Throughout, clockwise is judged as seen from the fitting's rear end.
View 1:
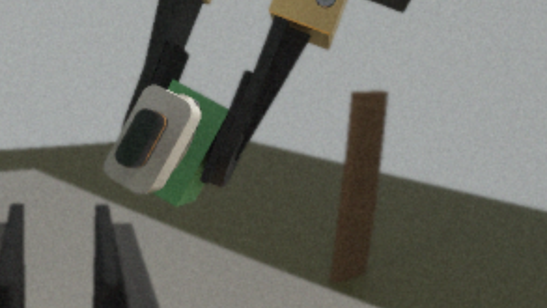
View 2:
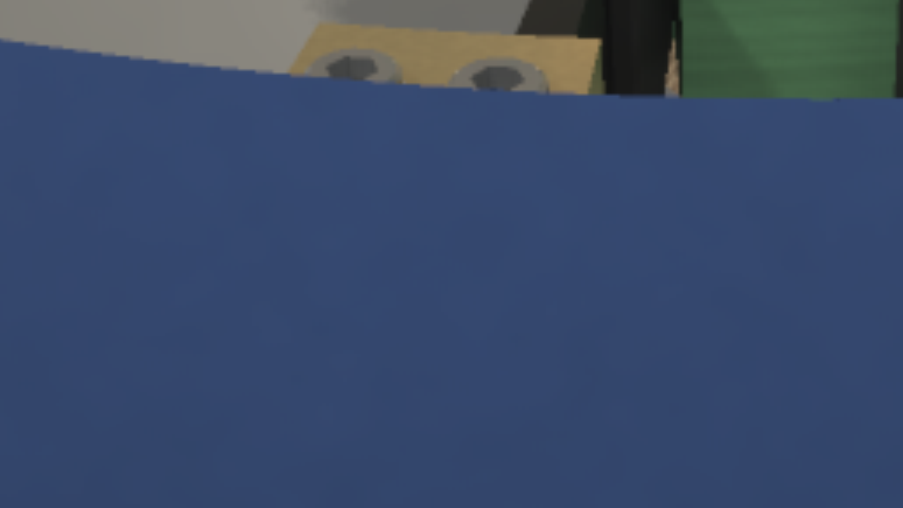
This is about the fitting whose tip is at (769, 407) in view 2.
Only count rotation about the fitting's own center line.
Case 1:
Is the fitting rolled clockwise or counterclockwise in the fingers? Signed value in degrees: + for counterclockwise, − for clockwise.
6
